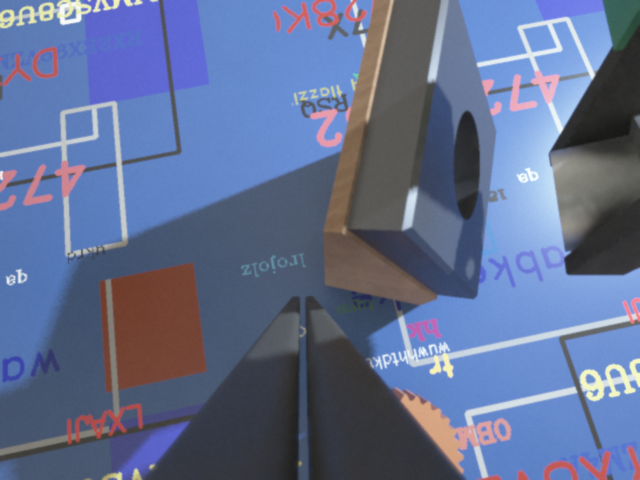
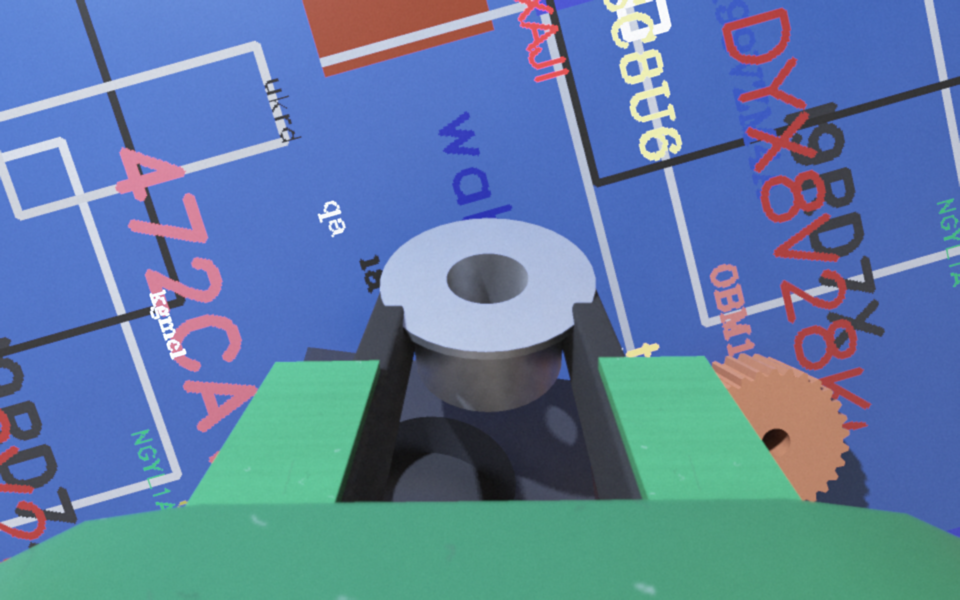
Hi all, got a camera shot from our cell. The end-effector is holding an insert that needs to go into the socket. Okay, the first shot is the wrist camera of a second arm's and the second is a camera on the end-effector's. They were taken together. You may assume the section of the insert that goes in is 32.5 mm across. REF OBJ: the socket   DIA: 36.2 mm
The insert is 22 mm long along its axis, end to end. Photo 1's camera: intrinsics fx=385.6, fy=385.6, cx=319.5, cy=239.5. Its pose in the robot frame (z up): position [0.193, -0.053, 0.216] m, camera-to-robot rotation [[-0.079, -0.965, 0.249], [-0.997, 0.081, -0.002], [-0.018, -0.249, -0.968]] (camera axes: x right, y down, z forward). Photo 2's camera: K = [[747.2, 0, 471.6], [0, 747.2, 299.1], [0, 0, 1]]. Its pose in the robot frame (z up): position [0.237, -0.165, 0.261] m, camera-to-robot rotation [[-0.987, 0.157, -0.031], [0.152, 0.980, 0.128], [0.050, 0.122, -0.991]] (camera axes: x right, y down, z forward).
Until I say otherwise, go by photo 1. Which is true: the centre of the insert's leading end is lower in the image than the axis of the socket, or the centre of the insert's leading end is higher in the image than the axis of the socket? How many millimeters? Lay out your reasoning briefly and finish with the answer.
Leading end at [557, 202], socket at [468, 166]
Gap along the axis ≈ 25.6 mm
Pushed straight in, it lands at [473, 202]
Its miss has a component of 36.5 px down in the image
Scale that way ≈ 2.9 px/mm
Offset = 36.5 / 2.9 = 12.6 mm
=> lower, 12.6 mm
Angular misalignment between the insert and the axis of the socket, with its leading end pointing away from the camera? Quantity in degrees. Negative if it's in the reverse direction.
-3
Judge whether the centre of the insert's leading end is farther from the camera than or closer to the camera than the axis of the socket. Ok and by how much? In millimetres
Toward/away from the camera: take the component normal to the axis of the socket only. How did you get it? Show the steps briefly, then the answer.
Photo 1: leading end at [557, 202], socket at [468, 166]
Photo 2: leading end at [488, 357], socket at [438, 475]
Let g be the gap along the axis, d the offset away from photo 1's camera, and s the offset downward in photo 1
s ≈ 12.6 mm
In photo 1 it looks 26.9 mm out along the axis: 0.97 g + 0.23 d - 0.01 s = 26.9
In photo 2 it looks 27.2 mm out along the axis: 0.63 g + 0.67 d + 0.39 s = 27.2
Solving: g = 25.7 mm, d = 9.1 mm
=> farther, 9.1 mm
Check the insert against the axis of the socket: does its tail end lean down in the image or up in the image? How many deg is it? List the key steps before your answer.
Leading end at [557, 202]
20 mm back along its center line: [636, 189]
If it were straight, that would be at [637, 201]
The difference has a component of 11.4 px up in the image
At about 3.43 px/mm, that's 11.4 / 3.43 = 3.3 mm
Its tail end leans asin(3.3 / 20) = 9° that way, so its leading end points down in the image
=> up, 9 degrees
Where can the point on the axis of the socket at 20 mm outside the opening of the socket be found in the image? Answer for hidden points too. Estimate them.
[536, 162]
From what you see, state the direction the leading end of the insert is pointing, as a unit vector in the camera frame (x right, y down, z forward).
[-0.84, 0.13, 0.54]
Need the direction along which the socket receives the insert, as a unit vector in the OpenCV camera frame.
[-0.83, -0.04, 0.56]
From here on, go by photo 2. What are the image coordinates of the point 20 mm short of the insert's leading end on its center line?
[487, 287]
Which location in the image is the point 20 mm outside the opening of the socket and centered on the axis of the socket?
[449, 415]
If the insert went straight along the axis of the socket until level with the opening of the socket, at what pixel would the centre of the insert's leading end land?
[472, 434]
